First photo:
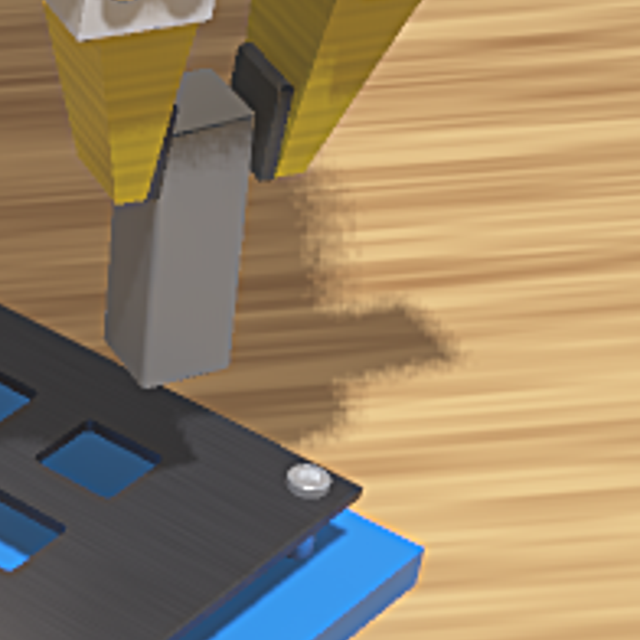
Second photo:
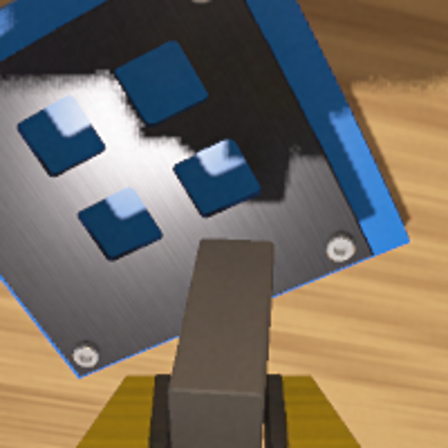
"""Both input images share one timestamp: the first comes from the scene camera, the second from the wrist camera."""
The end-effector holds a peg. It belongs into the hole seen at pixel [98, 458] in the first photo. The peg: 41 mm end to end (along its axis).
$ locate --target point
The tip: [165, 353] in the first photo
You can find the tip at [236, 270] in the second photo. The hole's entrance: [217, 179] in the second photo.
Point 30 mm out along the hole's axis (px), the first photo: [124, 287]
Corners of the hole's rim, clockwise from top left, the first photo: [31, 458], [89, 417], [166, 458], [108, 500]
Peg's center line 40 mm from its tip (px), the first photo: [186, 106]
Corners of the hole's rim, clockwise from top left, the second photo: [169, 166], [232, 137], [263, 193], [203, 220]
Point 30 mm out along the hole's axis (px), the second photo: [213, 259]
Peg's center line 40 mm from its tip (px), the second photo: [216, 423]
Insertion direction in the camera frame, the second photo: [0.02, -0.63, 0.77]
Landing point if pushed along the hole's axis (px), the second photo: [236, 210]
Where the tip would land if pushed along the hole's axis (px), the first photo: [144, 481]

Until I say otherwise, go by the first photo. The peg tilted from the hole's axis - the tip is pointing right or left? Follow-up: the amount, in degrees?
Right, 3.4°

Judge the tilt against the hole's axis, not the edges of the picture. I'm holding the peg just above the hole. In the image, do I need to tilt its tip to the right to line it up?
No

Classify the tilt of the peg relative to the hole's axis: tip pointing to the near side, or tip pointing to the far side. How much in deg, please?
Far side, 1.9°

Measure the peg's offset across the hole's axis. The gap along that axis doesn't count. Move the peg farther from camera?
Yes

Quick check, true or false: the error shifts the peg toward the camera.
True

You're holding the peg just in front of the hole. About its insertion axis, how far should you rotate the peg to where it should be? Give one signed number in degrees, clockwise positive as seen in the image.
-27.7°

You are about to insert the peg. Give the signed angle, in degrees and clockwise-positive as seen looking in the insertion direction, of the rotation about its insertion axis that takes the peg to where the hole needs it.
-27.7°

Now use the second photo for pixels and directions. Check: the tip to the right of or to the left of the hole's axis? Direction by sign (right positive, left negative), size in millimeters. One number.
4

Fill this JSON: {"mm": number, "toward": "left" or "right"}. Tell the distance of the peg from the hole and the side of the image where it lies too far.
{"mm": 4, "toward": "right"}

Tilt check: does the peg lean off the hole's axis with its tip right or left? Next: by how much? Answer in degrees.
Right, 3.9°
